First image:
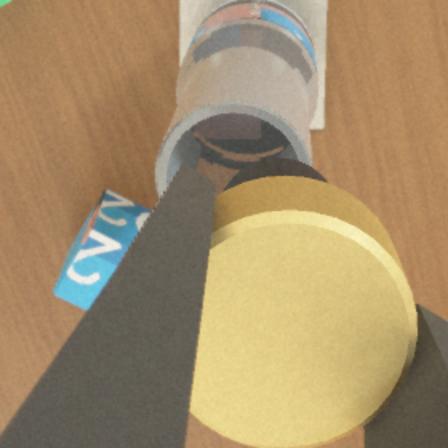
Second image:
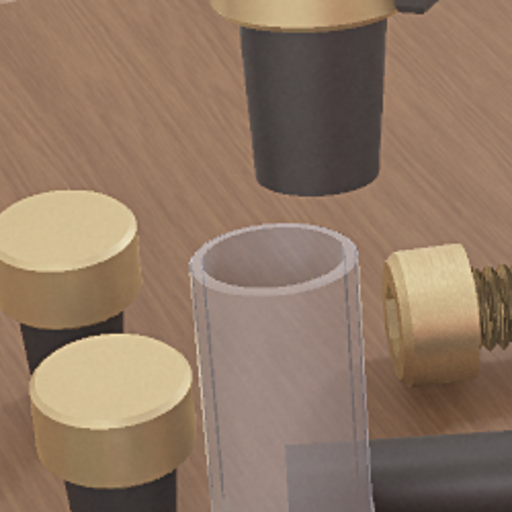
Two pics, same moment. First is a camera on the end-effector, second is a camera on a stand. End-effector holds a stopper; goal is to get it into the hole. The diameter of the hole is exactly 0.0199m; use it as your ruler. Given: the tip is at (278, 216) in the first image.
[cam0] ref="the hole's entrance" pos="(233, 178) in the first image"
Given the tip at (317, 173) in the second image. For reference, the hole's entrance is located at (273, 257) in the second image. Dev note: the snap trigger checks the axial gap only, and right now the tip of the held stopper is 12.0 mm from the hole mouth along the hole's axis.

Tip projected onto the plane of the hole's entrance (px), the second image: (322, 255)
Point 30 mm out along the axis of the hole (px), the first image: (221, 257)
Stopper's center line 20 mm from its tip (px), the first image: (282, 272)
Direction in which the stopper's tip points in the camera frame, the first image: [-0.04, -0.25, 0.97]
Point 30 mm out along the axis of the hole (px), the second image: (257, 48)
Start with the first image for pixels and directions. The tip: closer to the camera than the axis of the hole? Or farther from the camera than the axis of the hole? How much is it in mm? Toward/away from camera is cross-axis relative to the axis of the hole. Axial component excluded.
0.9 mm farther
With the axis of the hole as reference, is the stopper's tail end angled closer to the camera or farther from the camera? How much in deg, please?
1° closer
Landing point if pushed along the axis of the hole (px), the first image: (278, 187)
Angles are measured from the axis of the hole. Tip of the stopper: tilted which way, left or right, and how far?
2° to the left
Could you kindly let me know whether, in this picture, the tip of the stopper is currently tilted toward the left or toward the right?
The tip is tilted toward the left.
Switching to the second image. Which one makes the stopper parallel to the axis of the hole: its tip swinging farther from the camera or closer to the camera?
Farther
